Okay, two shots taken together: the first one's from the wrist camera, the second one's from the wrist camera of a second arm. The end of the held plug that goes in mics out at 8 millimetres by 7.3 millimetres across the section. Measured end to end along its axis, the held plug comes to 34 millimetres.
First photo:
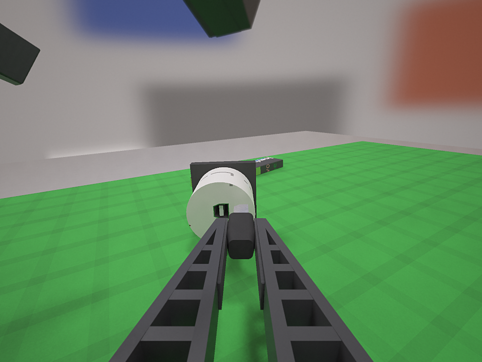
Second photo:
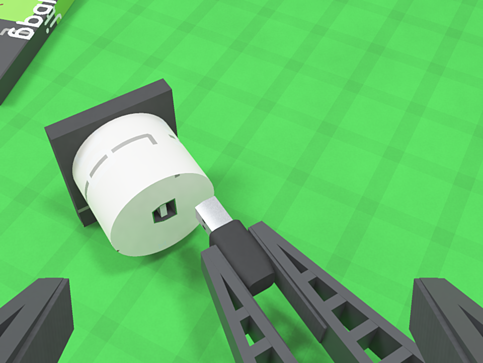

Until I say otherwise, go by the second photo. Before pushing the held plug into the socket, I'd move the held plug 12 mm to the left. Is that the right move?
Yes. It's already straight, so go ahead.
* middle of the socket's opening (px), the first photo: (221, 211)
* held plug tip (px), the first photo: (241, 211)
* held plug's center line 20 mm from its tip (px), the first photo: (241, 231)
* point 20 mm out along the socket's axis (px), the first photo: (217, 229)
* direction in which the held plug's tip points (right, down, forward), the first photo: [0.00, -0.31, 0.95]
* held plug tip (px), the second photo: (204, 207)
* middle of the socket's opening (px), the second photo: (164, 212)
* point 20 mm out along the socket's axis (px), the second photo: (194, 256)
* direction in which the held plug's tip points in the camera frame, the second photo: [-0.54, -0.67, 0.51]
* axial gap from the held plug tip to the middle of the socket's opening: 8 mm
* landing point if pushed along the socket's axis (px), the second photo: (193, 191)
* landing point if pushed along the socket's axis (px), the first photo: (241, 205)
